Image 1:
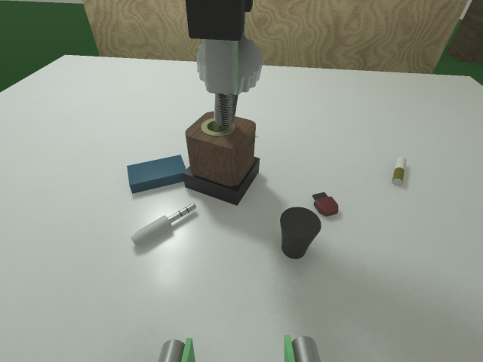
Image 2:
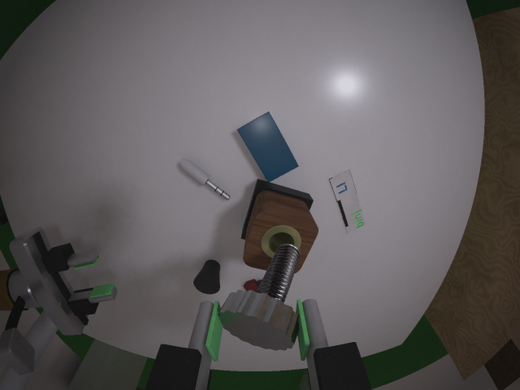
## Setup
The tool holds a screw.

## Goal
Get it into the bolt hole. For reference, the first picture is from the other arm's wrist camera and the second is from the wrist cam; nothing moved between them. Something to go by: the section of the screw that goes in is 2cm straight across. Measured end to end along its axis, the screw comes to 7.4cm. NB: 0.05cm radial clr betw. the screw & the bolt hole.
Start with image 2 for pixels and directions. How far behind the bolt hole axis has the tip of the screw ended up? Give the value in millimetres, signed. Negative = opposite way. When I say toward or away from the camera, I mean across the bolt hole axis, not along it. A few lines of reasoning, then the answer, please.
Image 2: tip at x=288, y=252, bolt hole at x=281, y=243
Image 1: tip at x=224, y=118, bolt hole at x=218, y=126
Let g be the gap along the axis, d the offset away from image 2's camera, and s the offset to the right in image 2
s ≈ 4.6 mm
In image 2 it looks 7.8 mm out along the axis: 0.56 g + 0.83 d - 0.02 s = 7.8
In image 1 it looks 6.5 mm out along the axis: 0.86 g - 0.01 d + 0.52 s = 6.5
Solving: g = 4.8 mm, d = 6.2 mm
Final answer: 6.2

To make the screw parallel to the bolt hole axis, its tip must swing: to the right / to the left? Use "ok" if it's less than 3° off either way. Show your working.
Tip at x=288, y=252
50 mm back along its center line: x=267, y=302
If it were straight, that would be at x=297, y=298
The difference has a component of 30.7 px to the left
At about 1.61 px/mm, that's 30.7 / 1.61 = 19.1 mm
Its tail end leans asin(19.1 / 50) = 22° that way, so its tip points to the right
Final answer: Left

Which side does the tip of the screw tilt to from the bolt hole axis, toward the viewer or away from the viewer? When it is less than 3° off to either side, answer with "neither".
Toward

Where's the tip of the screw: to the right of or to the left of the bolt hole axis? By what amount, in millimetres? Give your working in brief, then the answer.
Tip at x=288, y=252, bolt hole at x=281, y=243
Gap along the axis ≈ 4.9 mm
Pushed straight in, it lands at x=288, y=248
Its miss has a component of 5.7 px to the right
Scale that way ≈ 1.23 px/mm
Offset = 5.7 / 1.23 = 4.6 mm
Final answer: Right, 4.6 mm
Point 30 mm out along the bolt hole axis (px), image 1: x=216, y=96
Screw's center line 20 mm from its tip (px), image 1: x=225, y=104
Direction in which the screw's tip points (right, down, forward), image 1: [-0.12, 0.42, 0.90]
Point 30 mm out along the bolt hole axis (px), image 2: x=285, y=267
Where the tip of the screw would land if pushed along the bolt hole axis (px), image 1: x=224, y=123
